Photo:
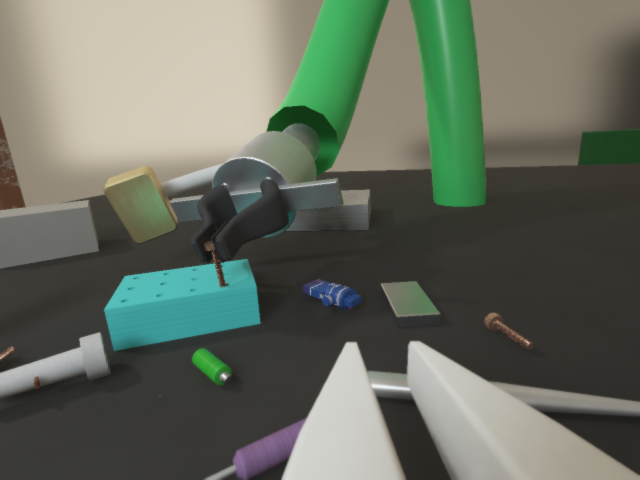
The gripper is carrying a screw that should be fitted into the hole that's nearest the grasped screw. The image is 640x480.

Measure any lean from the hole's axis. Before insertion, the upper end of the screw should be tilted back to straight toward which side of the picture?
Right

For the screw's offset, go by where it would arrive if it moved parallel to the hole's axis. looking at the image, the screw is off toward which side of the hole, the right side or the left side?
the left side

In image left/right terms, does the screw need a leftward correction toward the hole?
No
